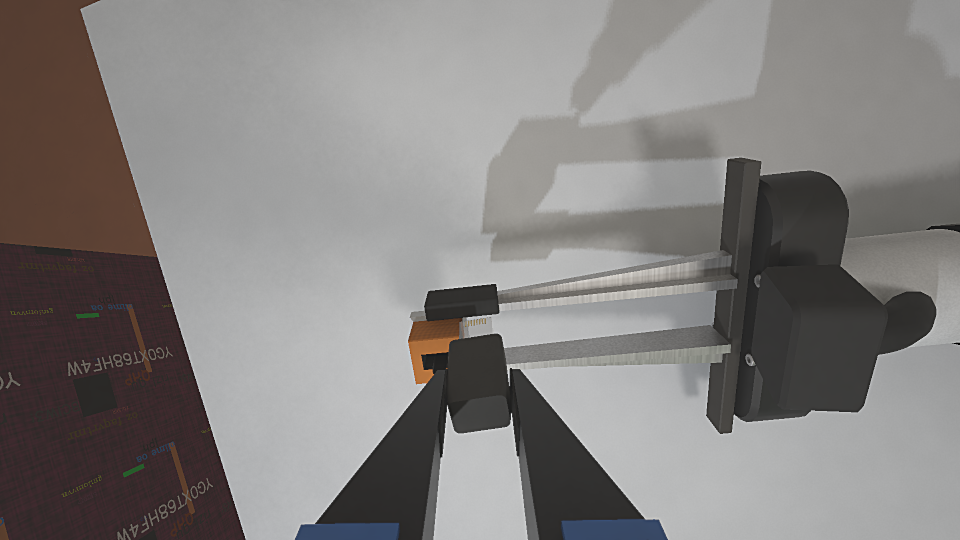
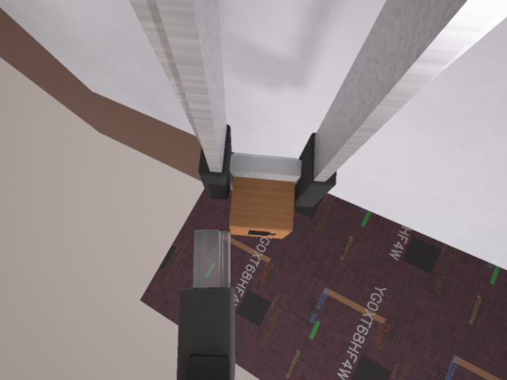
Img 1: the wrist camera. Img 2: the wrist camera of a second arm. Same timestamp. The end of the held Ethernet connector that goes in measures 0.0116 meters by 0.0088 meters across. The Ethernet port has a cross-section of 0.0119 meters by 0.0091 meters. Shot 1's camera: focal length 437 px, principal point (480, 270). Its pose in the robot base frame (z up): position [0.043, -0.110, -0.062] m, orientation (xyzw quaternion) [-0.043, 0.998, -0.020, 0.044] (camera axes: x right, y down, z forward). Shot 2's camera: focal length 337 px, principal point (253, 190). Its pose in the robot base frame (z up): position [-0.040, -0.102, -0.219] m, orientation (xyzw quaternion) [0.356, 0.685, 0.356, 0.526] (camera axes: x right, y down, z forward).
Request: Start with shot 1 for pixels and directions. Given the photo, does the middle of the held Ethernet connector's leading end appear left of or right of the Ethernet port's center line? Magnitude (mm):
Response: Right, 13.6 mm

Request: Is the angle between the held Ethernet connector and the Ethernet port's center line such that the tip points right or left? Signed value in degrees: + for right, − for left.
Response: -1

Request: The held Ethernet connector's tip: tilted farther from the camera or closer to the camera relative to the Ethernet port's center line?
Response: Closer

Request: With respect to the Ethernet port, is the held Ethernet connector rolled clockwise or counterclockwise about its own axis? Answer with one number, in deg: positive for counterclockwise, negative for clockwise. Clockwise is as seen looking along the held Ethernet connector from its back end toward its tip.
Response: 4

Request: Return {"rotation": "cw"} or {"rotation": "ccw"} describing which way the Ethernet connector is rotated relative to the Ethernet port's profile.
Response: {"rotation": "ccw"}

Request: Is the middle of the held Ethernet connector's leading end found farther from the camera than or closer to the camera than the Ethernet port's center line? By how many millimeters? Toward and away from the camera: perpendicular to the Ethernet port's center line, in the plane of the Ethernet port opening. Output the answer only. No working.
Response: Closer, 17.7 mm

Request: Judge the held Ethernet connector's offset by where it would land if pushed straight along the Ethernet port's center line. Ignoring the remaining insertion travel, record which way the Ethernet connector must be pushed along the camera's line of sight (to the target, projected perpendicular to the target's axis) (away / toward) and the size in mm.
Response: Away, 17.7 mm
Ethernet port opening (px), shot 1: (437, 361)
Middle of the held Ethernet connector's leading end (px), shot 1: (477, 326)
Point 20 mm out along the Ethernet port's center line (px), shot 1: (433, 392)
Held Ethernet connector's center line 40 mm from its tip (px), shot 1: (479, 405)
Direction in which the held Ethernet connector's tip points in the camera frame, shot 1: [-0.02, -0.44, 0.90]
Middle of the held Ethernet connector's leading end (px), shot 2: (209, 232)
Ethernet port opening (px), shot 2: (258, 233)
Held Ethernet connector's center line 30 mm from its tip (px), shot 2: (208, 347)
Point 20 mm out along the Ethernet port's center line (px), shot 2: (253, 295)
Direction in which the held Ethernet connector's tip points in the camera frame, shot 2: [-0.02, -0.97, 0.25]
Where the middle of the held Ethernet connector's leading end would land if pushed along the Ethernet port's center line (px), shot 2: (211, 221)
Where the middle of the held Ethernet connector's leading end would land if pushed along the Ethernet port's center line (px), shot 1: (477, 322)
